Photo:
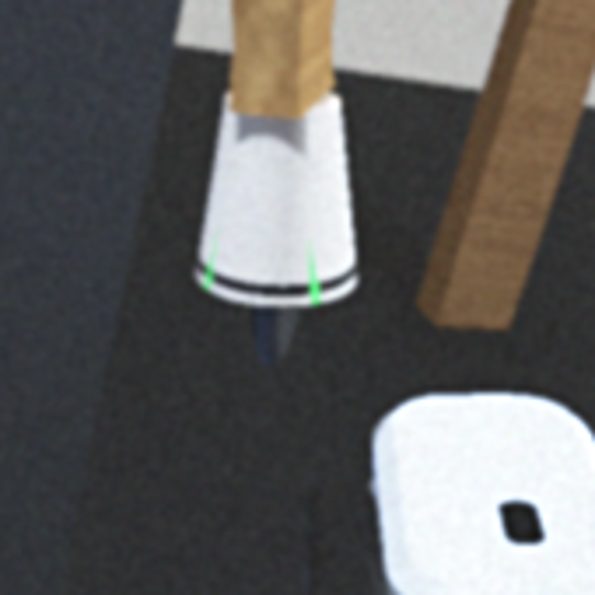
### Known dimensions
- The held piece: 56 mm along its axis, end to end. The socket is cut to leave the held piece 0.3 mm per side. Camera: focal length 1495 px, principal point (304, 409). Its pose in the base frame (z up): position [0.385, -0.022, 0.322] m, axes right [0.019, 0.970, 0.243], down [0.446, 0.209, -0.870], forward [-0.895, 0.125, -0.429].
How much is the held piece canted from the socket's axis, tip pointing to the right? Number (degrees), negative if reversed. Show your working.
Tip at (273, 356)
20 mm back along its center line: (282, 95)
If it were straight, that would be at (269, 94)
The difference has a component of 13.4 px to the right
At about 14.32 px/mm, that's 13.4 / 14.32 = 0.9 mm
Its tail end leans asin(0.9 / 20) = 3° that way, so its tip points to the left
Answer: -3

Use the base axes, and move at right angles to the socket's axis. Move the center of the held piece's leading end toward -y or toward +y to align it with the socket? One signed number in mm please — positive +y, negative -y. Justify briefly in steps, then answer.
Move to the right ≈ 18.3 mm, along [0.08, 0.97, 0.25]
Move further from the camera ≈ -10.7 mm, along [-1.00, 0.08, 0.02]
y: 18.3 × 0.97 + -10.7 × 0.08 = 16.9 mm
Answer: +16.9

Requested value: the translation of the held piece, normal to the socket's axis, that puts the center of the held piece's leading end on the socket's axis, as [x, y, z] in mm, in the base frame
[12.2, 16.8, 4.4]

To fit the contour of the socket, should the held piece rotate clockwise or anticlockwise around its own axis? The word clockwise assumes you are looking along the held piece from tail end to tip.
Anticlockwise

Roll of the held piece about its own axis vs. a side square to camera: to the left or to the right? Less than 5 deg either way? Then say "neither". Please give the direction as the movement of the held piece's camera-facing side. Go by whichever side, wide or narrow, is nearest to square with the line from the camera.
Left

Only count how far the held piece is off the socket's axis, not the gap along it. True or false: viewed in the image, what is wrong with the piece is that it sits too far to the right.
False

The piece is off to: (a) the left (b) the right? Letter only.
a

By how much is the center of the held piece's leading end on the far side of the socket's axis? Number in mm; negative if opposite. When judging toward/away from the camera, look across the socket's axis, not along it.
+10.7

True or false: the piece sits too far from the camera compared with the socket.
True

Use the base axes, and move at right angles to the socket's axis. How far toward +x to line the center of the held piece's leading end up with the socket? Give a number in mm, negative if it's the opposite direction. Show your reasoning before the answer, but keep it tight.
Move to the right ≈ 18.3 mm, along [0.08, 0.97, 0.25]
Move further from the camera ≈ -10.7 mm, along [-1.00, 0.08, 0.02]
x: 18.3 × 0.08 + -10.7 × -1.0 = 12.2 mm
Answer: +12.2
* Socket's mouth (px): (521, 522)
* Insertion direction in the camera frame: [0.01, 0.90, 0.44]
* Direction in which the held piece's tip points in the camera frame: [-0.04, 0.90, 0.44]
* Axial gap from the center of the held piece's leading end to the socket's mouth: 7.6 mm
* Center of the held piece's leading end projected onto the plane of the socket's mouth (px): (275, 446)
